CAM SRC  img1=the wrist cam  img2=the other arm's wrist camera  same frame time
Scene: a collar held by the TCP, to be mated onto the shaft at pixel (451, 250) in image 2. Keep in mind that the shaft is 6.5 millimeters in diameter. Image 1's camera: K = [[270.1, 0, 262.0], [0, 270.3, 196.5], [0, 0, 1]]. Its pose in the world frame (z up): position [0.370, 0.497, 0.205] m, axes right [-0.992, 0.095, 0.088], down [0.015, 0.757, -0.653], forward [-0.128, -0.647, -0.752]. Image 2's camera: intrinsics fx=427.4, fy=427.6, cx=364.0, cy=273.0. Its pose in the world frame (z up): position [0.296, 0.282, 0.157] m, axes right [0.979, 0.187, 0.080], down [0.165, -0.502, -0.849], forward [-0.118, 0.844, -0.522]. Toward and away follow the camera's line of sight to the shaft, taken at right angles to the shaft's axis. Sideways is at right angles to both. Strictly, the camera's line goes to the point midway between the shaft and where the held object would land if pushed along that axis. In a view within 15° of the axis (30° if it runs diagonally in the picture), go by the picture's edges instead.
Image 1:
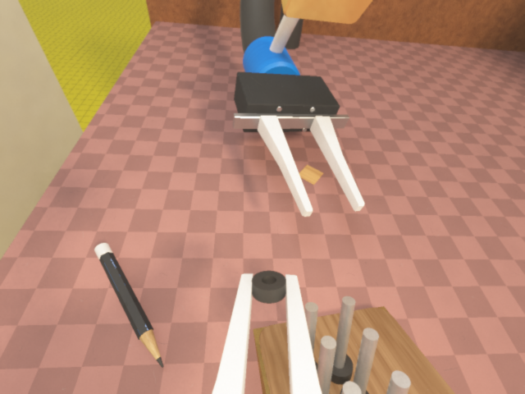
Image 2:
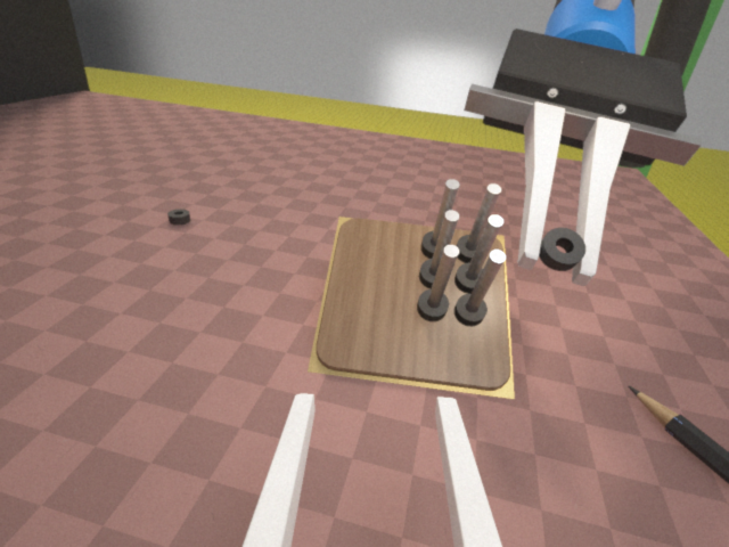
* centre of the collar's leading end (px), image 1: (268, 292)
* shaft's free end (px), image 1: (348, 300)
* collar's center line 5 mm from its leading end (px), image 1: (268, 283)
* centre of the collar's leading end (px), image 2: (557, 253)
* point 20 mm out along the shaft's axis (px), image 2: (461, 221)
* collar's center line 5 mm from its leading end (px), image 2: (562, 247)
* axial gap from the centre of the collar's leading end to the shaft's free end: 10 mm
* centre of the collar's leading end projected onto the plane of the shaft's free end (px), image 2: (547, 267)
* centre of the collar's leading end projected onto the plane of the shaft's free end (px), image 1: (268, 309)
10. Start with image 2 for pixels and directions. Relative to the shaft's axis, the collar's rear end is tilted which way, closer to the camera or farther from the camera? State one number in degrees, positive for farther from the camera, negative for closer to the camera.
-7
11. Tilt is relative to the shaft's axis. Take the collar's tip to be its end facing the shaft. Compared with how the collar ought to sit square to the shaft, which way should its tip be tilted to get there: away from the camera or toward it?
Toward it
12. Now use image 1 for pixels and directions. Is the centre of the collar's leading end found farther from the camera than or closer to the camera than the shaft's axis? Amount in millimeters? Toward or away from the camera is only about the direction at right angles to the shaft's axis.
closer, 14 mm
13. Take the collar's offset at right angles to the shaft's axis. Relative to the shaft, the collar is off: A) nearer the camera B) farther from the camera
A
